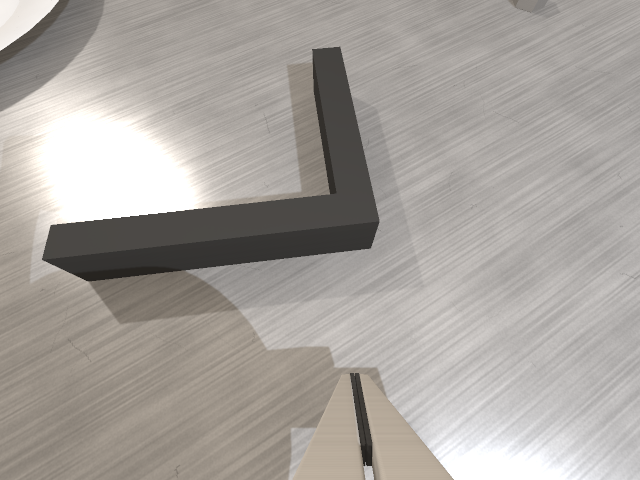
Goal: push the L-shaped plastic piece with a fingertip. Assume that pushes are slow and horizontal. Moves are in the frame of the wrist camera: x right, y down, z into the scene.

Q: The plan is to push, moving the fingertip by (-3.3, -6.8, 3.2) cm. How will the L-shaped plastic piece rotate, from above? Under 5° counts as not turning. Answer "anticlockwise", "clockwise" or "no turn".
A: no turn

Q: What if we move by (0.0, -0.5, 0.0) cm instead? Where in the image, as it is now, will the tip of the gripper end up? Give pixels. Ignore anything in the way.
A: (354, 367)

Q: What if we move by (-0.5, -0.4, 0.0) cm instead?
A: (340, 368)
